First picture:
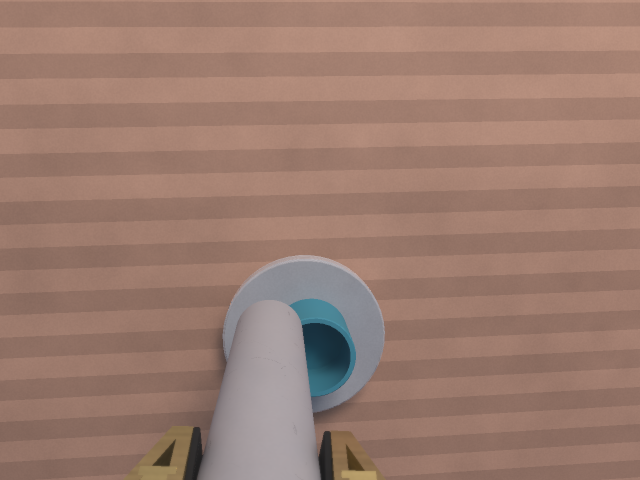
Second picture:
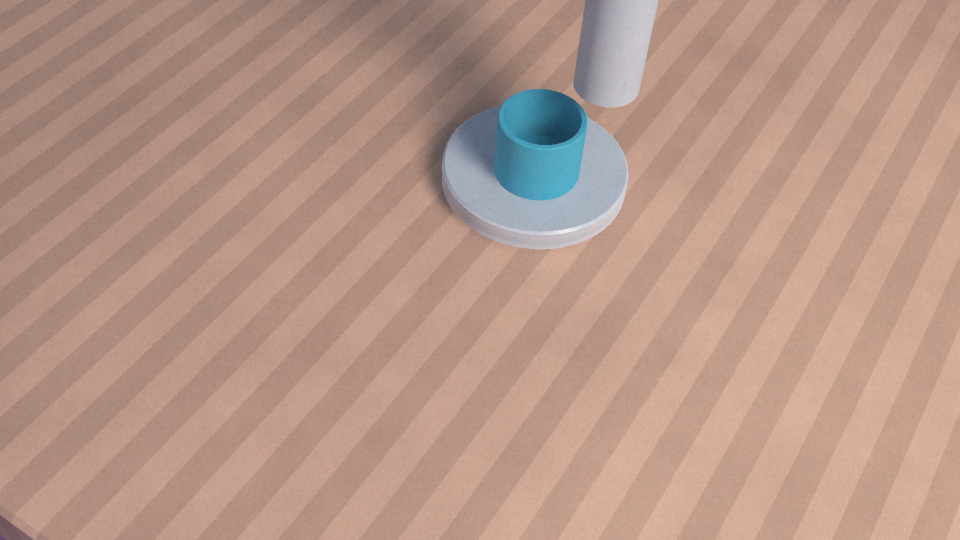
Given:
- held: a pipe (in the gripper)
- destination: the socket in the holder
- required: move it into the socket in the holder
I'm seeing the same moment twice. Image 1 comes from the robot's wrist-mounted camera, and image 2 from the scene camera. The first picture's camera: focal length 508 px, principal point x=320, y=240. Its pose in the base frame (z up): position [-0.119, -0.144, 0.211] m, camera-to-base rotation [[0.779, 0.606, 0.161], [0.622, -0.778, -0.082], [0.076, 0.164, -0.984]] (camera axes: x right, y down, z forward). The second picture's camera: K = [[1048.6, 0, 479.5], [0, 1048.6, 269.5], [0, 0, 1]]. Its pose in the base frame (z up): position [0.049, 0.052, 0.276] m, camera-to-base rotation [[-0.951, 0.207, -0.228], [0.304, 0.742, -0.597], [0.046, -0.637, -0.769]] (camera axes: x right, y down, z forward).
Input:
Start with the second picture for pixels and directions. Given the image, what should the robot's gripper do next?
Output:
Shift the pipe 19.7 mm left and 8.6 mm closer to the camera. Then guide it straight in.
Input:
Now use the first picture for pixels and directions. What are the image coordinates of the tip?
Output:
x=269, y=331
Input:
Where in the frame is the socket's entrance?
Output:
x=314, y=358
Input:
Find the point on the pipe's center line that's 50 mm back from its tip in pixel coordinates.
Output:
x=264, y=402
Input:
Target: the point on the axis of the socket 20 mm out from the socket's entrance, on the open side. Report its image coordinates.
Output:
x=318, y=381
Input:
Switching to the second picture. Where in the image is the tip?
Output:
x=606, y=85
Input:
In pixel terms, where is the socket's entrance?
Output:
x=542, y=117
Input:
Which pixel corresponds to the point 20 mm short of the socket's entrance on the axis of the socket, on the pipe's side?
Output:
x=548, y=72
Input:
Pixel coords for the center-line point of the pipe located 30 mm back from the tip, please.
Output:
x=619, y=12
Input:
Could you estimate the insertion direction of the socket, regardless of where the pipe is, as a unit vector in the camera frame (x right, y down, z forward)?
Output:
[-0.05, 0.64, 0.77]
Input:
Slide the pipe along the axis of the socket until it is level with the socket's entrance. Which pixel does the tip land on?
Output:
x=602, y=109
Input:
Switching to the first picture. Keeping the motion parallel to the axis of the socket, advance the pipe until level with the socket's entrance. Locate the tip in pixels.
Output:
x=270, y=321
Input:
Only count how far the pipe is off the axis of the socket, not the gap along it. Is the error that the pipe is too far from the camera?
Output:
No
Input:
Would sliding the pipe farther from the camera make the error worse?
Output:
No
